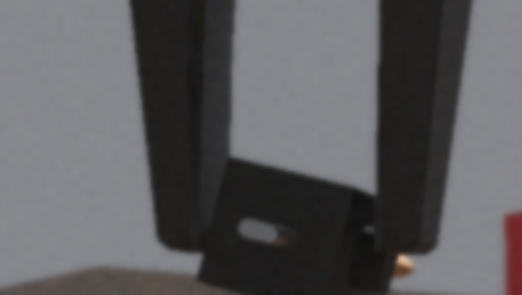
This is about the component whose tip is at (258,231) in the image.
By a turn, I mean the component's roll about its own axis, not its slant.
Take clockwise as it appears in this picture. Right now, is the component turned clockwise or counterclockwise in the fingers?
clockwise

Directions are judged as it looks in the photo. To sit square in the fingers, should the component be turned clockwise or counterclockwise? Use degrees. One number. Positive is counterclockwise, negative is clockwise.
14
